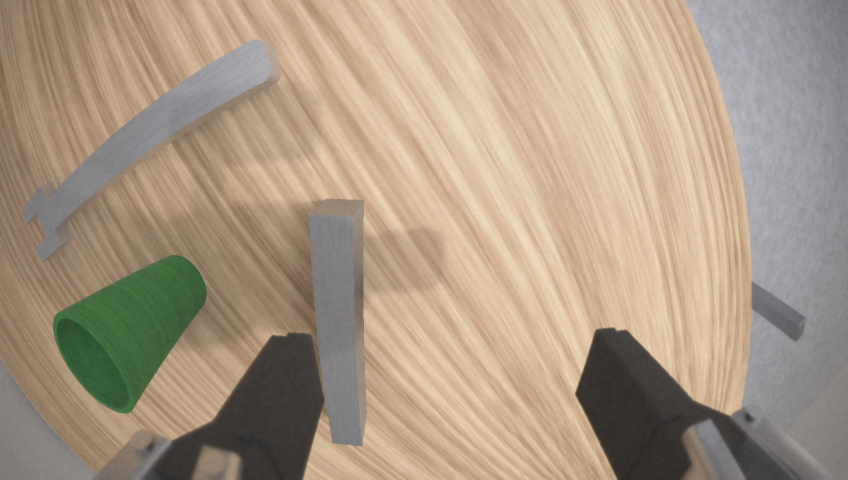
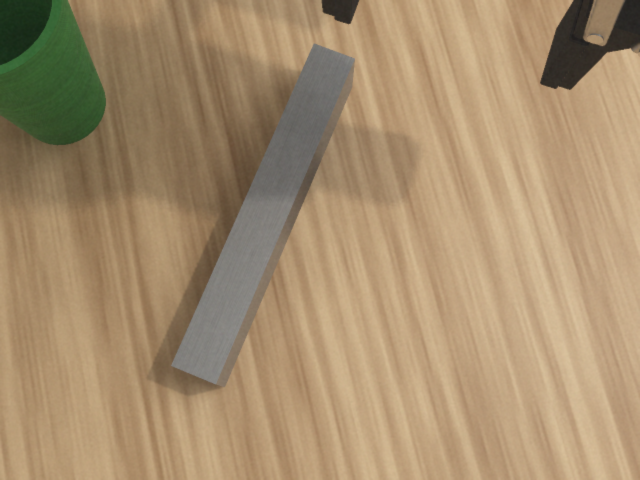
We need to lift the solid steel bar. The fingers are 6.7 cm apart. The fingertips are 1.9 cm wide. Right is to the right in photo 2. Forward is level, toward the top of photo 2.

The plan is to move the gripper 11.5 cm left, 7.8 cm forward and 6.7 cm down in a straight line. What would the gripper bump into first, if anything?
Nothing
